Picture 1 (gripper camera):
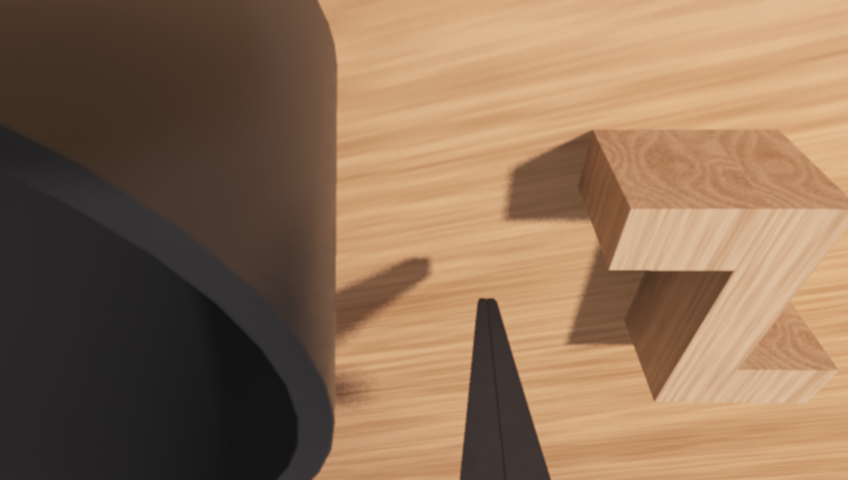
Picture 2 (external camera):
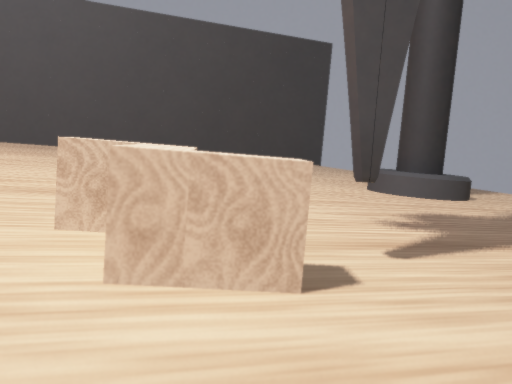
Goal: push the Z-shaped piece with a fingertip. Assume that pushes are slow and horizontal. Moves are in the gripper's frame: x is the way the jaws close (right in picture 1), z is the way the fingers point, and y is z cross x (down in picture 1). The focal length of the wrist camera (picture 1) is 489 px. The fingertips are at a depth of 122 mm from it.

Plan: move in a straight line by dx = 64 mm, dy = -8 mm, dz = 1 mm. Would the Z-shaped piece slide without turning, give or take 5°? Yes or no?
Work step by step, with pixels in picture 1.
The push goes from (485, 305) to (761, 282).
In picture 1, it goes mostly right.
The center of mass is at (710, 279). Projected to the push's height, it's at (725, 307).
The push's line passes above the center of mass.
Pushing right, above the center of mass, turns it clockwise.
Answer: No

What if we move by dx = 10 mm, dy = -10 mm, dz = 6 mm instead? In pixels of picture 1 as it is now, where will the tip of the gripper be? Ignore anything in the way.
(527, 261)

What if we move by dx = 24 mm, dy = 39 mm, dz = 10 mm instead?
(547, 350)

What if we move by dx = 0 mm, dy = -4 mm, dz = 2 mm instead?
(486, 288)
